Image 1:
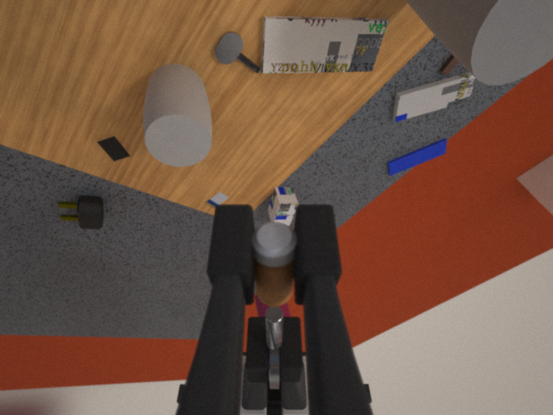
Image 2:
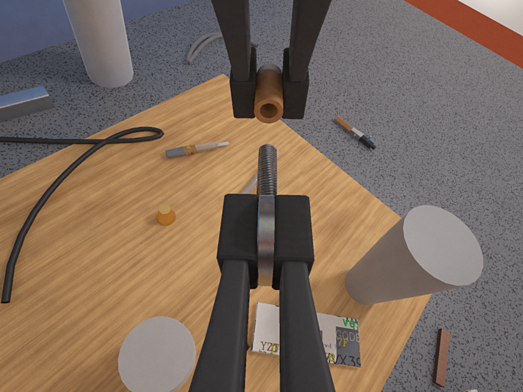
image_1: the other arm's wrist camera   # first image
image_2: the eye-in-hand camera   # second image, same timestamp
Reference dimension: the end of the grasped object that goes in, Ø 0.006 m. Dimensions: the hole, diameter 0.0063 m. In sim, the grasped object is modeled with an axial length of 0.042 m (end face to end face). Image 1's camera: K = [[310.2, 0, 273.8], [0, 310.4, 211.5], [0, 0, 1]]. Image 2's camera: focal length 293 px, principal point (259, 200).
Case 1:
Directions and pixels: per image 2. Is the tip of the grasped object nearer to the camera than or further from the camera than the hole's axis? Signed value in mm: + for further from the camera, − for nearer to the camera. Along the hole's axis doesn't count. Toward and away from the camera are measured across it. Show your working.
Image 2: leading end at (267, 150), hole at (268, 111)
Image 1: leading end at (274, 313), hole at (274, 289)
Let g be the gap along the axis, d the offset away from image 2's camera, and s the offset to the right in image 2
s ≈ 0.0 mm
In image 2 it looks 11.8 mm out along the axis: 0.61 g + 0.8 d = 11.8
In image 1 it looks 7.6 mm out along the axis: 0.49 g - 0.87 d = 7.6
Solving: g = 17.7 mm, d = 1.2 mm
Answer: 1.2
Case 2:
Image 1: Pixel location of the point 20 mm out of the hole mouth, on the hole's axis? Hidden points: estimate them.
(274, 320)
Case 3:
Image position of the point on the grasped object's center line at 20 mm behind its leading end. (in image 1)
(274, 338)
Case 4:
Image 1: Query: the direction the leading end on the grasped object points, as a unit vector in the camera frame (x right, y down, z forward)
[0.00, -0.69, -0.73]
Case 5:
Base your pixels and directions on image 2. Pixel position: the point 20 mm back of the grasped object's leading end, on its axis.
(266, 200)
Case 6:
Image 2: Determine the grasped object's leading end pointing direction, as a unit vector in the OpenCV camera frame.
[0.03, -0.81, 0.59]
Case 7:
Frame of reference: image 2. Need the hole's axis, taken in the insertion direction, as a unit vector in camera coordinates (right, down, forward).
[0.03, -0.81, 0.59]
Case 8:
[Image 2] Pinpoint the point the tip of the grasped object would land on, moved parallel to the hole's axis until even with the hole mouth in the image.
(268, 114)
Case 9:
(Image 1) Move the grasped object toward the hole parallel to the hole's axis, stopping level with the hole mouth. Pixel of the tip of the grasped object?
(274, 285)
